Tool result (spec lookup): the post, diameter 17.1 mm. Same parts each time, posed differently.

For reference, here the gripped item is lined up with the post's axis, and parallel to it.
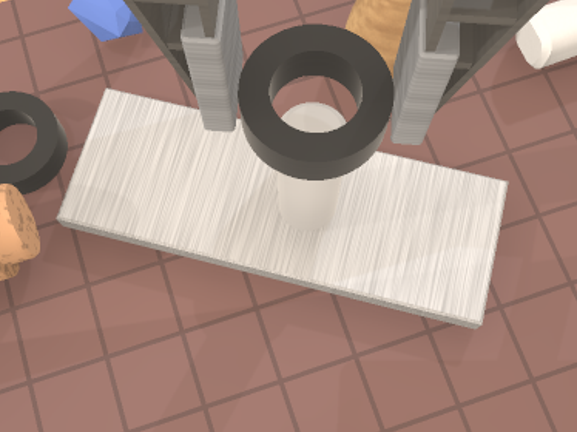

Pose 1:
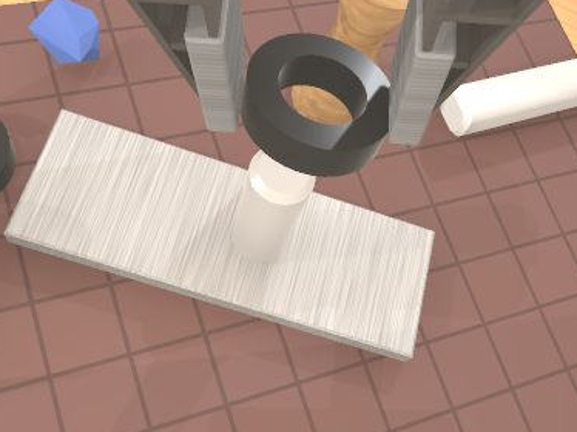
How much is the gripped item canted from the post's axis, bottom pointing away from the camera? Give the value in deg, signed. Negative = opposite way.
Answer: -9
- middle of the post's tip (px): (284, 170)
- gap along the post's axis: 2.17 cm

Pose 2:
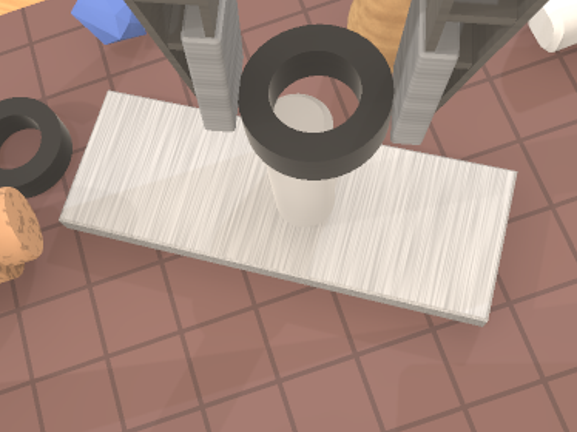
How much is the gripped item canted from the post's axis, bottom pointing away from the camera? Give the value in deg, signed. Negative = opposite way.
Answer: 0
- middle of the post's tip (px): (294, 122)
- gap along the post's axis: 0.30 cm

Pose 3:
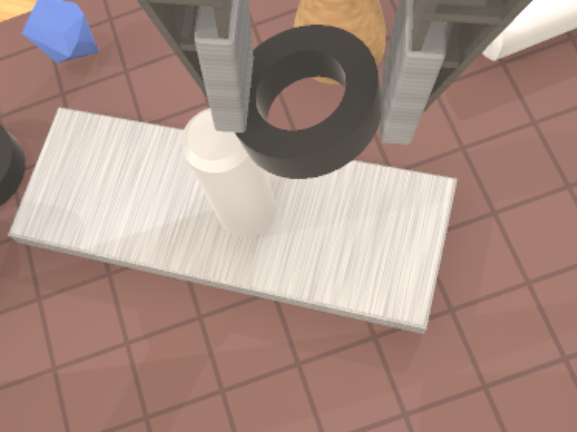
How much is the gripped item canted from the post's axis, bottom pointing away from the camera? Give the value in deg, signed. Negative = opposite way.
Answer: -4
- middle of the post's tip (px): (215, 134)
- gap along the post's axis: 0.38 cm

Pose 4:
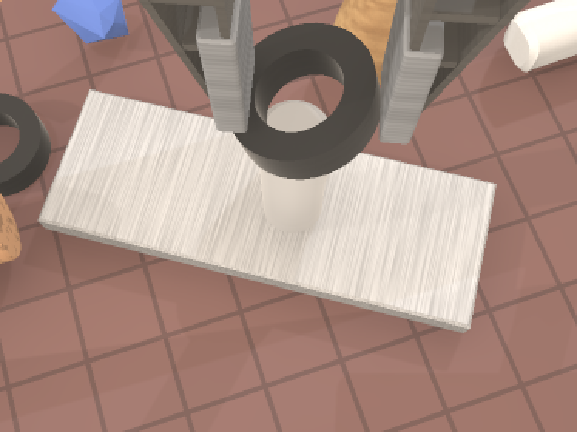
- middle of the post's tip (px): (294, 128)
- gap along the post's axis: 0.50 cm
